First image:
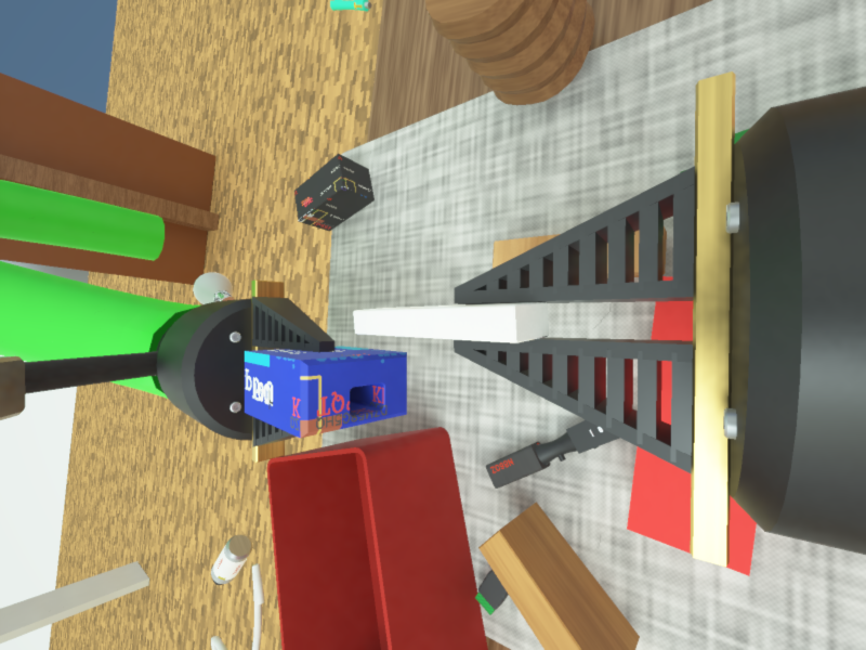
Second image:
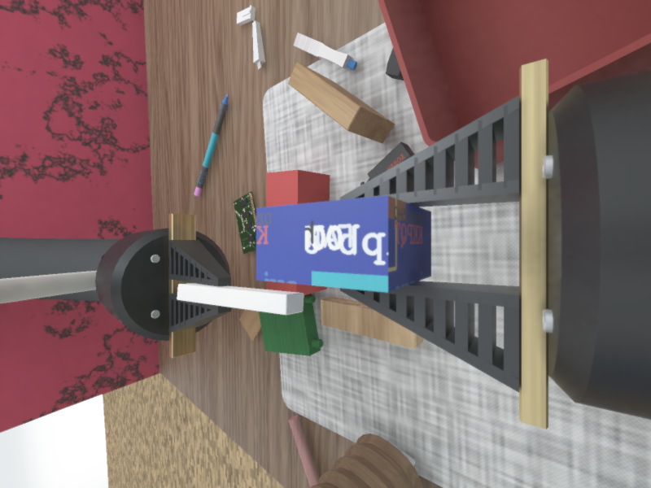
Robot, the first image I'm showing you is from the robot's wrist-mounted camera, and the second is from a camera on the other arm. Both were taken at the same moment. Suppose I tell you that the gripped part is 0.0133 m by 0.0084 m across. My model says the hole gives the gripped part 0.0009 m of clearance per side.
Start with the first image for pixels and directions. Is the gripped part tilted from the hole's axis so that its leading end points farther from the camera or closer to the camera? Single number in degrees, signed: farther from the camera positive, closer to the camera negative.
4
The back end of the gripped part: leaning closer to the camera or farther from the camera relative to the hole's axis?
closer
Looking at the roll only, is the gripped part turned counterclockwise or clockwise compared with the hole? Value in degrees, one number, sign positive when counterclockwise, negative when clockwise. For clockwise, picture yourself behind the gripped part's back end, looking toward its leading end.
5
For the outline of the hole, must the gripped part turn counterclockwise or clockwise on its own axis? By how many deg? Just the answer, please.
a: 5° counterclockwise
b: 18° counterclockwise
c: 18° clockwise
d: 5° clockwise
d
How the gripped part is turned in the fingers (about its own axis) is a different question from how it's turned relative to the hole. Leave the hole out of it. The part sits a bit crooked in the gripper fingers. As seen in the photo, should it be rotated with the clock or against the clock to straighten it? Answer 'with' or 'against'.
with
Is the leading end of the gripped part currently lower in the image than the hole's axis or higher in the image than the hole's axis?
higher
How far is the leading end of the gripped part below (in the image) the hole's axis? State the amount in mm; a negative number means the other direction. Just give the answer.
-28
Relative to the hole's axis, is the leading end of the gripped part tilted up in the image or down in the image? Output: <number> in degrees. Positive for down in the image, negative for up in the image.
-1
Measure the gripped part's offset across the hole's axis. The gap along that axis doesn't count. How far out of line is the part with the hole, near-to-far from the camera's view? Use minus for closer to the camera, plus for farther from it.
-5 mm
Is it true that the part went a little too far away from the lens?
No
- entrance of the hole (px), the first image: [368, 399]
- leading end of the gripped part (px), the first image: [369, 320]
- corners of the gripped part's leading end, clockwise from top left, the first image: [352, 310], [384, 307], [385, 330], [354, 334]
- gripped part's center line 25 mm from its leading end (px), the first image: [411, 320]
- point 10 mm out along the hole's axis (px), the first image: [385, 403]
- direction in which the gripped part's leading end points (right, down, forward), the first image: [-0.65, -0.01, 0.76]
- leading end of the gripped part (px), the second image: [295, 303]
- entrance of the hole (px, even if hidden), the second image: [297, 236]
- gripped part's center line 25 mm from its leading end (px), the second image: [251, 298]
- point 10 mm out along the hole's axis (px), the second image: [280, 236]
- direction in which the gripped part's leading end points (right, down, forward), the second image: [0.88, 0.00, -0.48]
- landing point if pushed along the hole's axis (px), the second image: [297, 303]
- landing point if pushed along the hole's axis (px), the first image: [368, 320]
